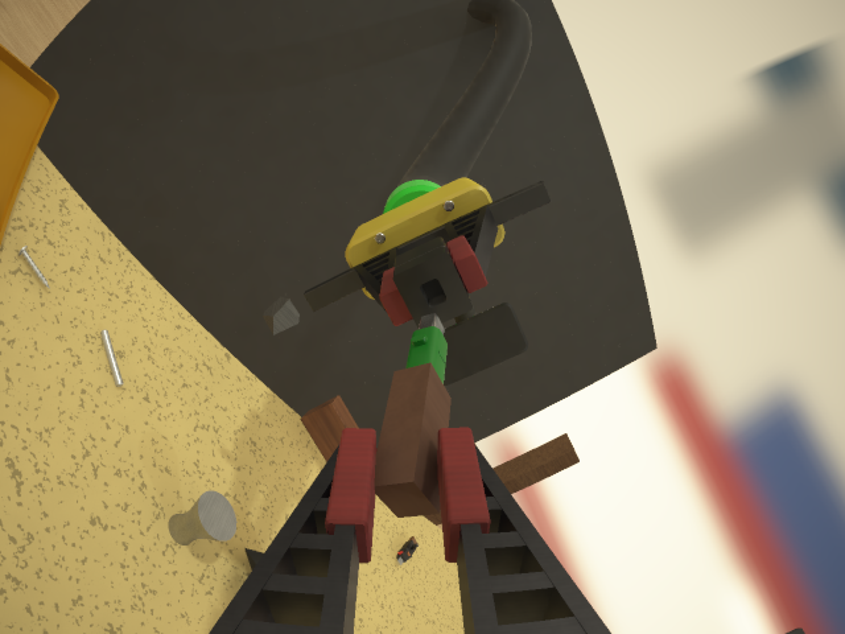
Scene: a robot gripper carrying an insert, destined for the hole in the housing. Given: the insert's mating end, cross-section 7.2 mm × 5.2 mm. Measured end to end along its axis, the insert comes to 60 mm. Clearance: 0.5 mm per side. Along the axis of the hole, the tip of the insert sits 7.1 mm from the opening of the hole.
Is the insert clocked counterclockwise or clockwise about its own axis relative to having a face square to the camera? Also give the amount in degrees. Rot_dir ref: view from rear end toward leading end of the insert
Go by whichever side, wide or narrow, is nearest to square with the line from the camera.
counterclockwise, 30°
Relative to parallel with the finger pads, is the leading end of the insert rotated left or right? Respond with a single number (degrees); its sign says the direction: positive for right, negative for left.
+8
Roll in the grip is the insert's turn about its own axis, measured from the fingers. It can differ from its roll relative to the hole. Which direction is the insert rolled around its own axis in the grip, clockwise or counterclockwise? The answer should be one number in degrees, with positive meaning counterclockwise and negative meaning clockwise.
+25
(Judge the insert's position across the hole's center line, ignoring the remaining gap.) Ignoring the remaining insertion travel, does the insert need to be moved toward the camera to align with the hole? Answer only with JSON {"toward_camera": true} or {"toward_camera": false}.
{"toward_camera": true}
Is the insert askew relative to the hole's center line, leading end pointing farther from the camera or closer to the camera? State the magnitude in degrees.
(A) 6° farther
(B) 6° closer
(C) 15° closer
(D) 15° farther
C
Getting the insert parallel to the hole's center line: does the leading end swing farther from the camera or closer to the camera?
farther
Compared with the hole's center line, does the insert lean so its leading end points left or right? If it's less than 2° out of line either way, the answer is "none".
right
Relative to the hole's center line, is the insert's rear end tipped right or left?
left
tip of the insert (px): [432, 323]
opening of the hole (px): [433, 293]
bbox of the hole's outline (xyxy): [418, 277, 448, 308]
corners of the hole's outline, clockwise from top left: [418, 285], [437, 277], [448, 300], [429, 308]
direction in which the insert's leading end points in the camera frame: [0.12, -0.63, 0.77]
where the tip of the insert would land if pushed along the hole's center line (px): [431, 314]
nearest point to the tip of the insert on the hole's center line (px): [434, 300]
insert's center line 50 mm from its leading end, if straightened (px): [445, 417]
